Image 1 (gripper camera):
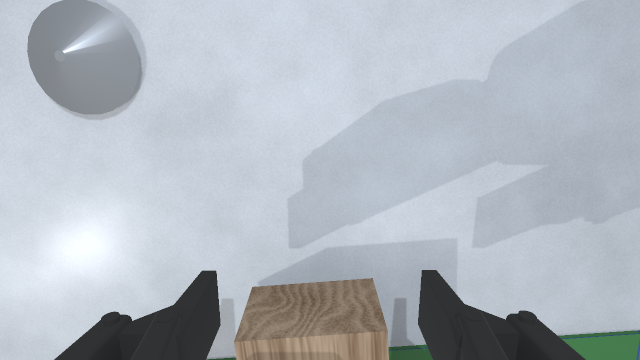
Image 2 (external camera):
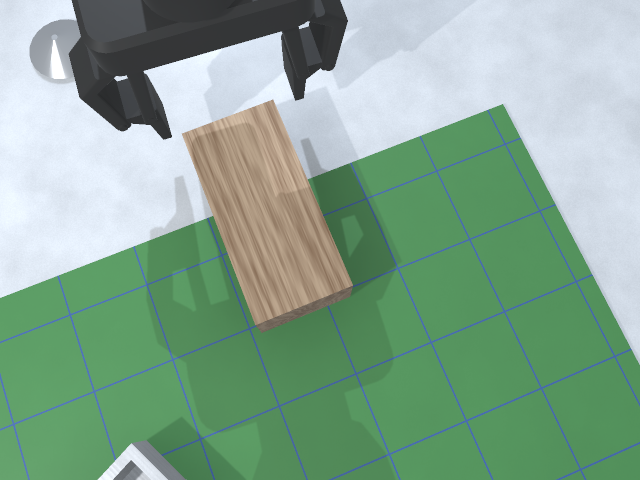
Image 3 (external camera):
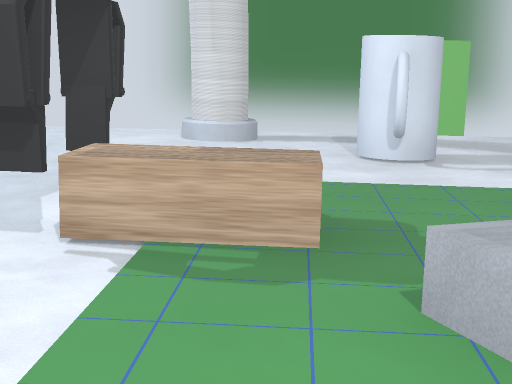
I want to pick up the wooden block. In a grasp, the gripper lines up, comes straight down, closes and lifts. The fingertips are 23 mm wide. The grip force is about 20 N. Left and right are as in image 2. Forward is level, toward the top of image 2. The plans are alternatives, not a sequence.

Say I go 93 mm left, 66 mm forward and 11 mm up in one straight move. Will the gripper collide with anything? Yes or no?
No

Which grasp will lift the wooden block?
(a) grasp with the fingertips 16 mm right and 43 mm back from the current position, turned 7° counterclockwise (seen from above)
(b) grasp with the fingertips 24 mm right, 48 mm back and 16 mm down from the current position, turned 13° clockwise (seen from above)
(a)

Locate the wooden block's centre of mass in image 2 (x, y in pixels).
(267, 216)

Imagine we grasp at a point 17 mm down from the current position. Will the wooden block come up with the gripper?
No.

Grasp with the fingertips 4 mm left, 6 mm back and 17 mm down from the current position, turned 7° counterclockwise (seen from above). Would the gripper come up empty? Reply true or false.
false

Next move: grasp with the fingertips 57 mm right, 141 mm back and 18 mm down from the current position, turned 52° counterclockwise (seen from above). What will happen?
A finger hits the wooden block on the way in.

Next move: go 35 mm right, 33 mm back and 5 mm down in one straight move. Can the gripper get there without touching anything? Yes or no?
No

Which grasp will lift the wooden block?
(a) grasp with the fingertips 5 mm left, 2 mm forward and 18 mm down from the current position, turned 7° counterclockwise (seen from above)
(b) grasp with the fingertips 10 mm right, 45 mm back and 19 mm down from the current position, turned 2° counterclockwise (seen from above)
(b)

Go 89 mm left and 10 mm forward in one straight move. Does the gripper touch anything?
No

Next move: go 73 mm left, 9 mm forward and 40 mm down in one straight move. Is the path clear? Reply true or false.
false
